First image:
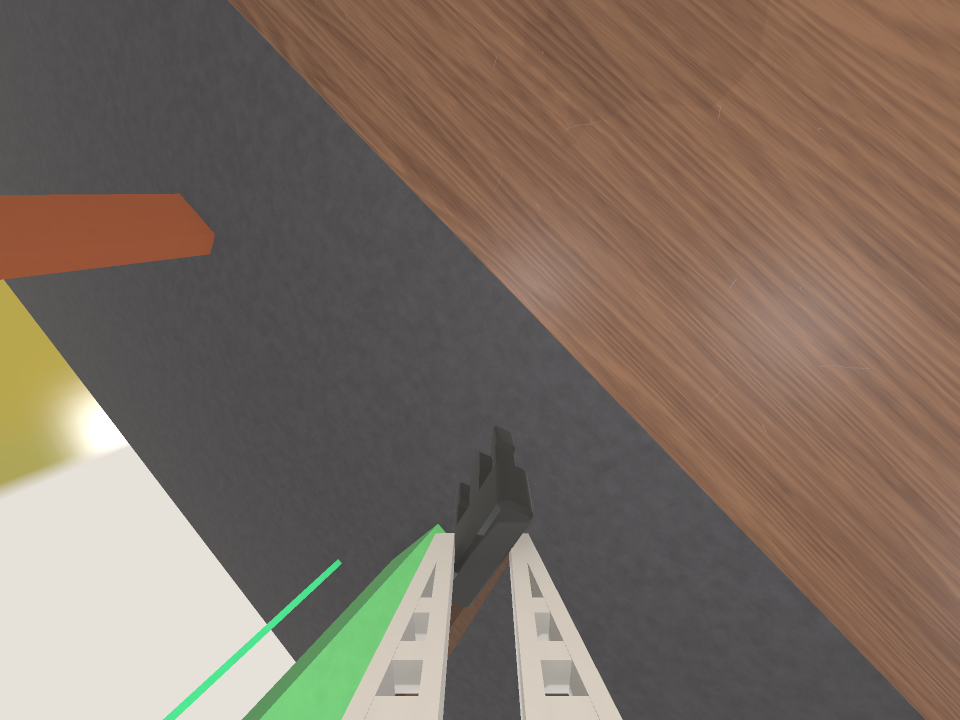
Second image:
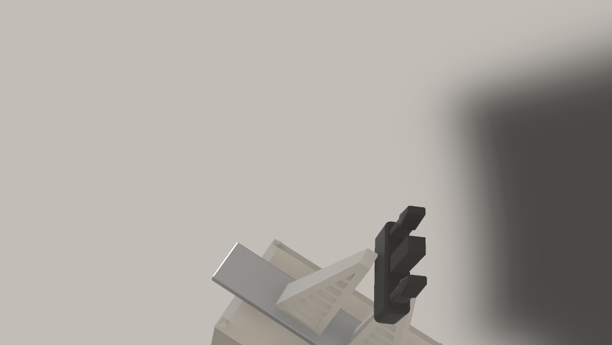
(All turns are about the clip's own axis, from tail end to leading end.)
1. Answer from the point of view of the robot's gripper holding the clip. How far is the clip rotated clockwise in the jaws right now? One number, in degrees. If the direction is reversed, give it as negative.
28
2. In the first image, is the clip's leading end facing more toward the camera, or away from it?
Away
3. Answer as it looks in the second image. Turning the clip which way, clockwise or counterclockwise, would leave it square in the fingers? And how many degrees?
Clockwise, 28 degrees
